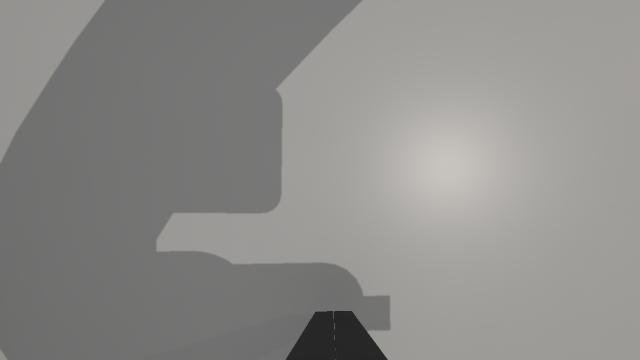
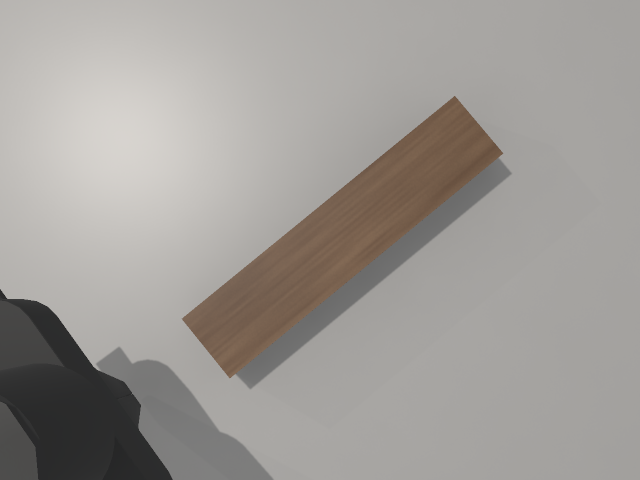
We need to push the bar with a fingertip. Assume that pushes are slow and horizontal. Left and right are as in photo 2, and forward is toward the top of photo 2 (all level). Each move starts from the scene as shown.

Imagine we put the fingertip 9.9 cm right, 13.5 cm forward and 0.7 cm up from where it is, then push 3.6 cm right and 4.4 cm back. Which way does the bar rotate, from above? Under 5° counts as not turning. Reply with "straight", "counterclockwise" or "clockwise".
clockwise

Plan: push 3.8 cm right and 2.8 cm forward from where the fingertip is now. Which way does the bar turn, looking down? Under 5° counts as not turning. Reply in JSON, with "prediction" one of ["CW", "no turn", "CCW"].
{"prediction": "no turn"}

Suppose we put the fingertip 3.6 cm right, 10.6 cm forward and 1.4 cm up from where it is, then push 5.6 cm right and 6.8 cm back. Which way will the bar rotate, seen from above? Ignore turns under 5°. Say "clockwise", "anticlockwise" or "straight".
anticlockwise

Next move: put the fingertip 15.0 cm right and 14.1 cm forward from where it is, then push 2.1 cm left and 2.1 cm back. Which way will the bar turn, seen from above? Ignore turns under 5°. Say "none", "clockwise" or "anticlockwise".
none

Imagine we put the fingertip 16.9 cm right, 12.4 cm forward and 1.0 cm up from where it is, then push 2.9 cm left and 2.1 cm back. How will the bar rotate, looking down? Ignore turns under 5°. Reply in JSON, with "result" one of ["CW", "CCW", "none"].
{"result": "none"}

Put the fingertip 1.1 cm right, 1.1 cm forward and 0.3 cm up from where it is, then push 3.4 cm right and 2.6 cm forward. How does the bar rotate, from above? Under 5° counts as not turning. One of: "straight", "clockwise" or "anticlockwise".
straight

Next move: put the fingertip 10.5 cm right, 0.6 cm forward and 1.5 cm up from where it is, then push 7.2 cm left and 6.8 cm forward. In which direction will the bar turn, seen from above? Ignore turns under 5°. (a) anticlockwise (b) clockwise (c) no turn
b

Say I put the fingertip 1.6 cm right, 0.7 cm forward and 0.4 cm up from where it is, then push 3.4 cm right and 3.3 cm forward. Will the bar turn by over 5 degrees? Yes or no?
No

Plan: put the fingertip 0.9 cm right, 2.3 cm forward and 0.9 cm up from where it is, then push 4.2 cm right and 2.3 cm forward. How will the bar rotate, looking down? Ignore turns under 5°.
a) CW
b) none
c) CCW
b

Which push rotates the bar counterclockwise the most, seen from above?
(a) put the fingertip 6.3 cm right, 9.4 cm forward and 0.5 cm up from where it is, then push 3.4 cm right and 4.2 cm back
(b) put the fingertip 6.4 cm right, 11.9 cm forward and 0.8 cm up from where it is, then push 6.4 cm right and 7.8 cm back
(a)
